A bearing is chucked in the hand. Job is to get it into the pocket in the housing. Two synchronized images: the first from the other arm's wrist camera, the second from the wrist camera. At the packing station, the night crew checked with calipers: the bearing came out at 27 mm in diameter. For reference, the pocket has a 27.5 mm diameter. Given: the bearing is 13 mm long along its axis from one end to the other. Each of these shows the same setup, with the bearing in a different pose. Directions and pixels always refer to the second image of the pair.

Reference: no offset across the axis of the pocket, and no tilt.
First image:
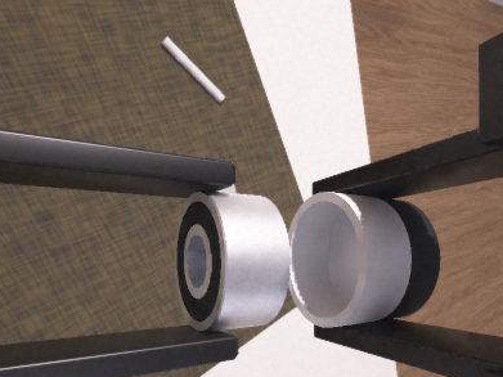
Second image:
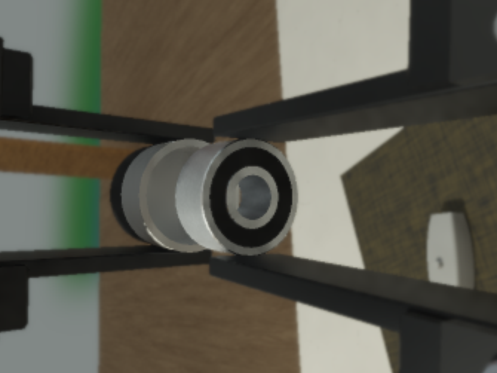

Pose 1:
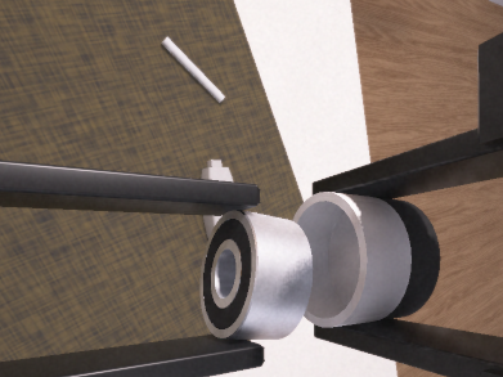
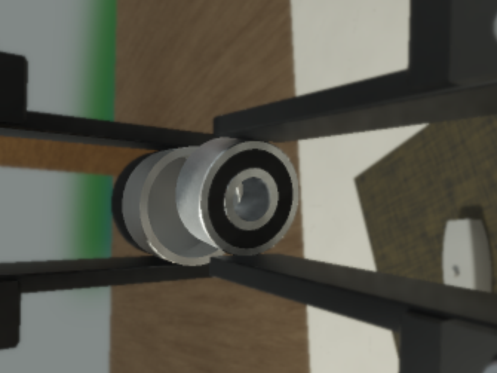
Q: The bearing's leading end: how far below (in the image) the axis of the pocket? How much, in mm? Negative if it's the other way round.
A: -4

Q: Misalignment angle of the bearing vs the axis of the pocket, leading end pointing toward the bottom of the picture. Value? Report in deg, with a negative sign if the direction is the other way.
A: -7

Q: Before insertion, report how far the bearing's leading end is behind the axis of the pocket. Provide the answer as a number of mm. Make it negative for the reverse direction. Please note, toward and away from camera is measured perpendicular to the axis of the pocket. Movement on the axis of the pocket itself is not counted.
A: +3
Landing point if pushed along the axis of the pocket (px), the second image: (206, 191)

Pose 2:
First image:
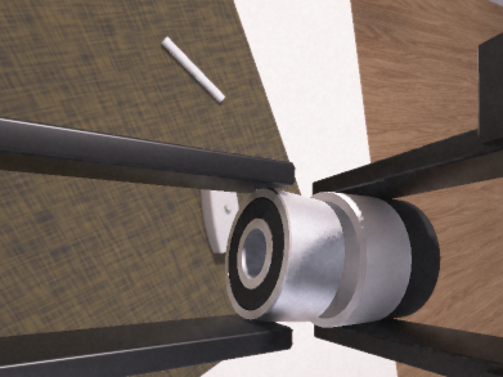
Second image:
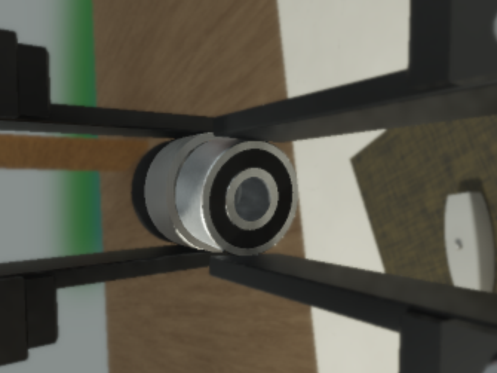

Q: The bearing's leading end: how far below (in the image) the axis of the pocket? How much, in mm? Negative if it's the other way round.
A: 0

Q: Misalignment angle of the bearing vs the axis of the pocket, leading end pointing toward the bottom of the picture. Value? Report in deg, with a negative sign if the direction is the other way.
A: -7

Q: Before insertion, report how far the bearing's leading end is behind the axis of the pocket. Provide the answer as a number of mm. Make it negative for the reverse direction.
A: -3
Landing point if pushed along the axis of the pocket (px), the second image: (211, 191)

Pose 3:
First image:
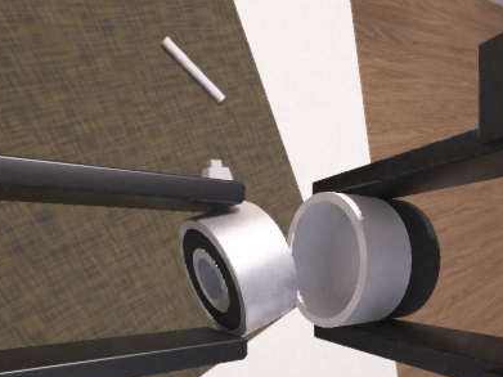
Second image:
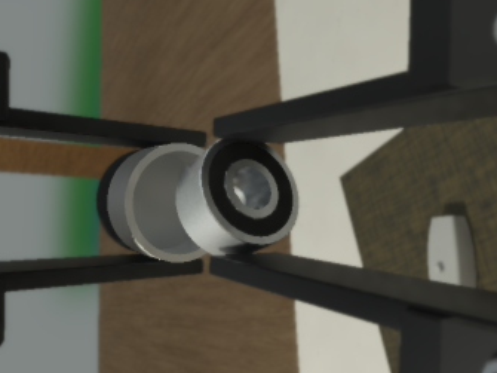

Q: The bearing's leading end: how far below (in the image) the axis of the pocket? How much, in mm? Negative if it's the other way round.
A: 0

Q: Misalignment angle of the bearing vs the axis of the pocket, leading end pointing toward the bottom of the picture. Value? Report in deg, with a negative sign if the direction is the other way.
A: +20

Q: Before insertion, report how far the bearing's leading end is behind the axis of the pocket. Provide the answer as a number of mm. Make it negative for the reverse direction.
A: +6
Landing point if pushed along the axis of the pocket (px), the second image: (200, 204)

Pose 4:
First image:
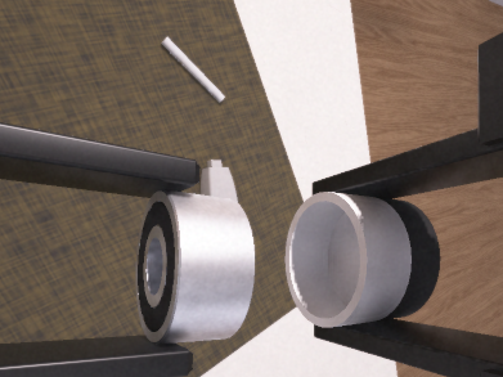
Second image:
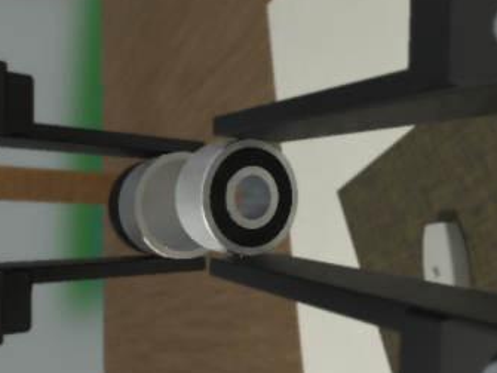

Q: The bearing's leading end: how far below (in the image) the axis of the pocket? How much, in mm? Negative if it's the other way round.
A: -2

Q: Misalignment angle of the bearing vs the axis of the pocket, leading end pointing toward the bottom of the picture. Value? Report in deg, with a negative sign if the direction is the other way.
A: -3

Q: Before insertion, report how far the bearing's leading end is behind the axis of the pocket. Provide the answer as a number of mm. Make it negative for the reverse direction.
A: -2
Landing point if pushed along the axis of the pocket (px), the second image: (179, 200)
